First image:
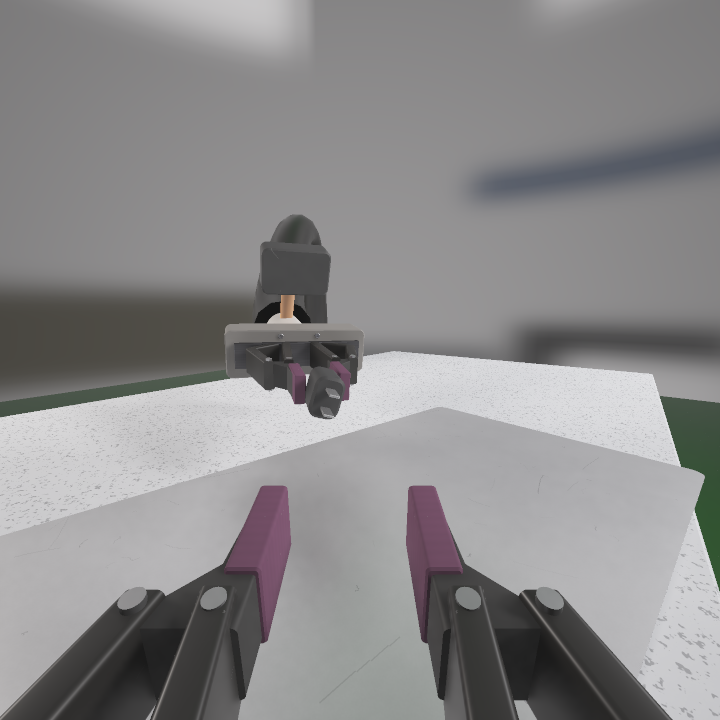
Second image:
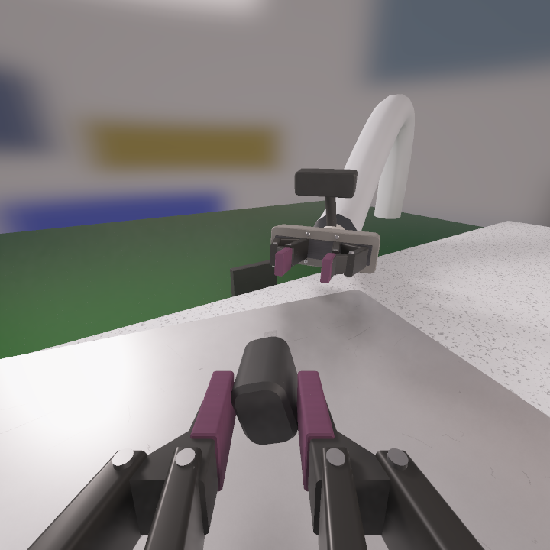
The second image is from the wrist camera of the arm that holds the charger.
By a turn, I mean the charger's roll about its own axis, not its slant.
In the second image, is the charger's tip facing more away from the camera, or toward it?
Away
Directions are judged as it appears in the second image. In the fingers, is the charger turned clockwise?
No
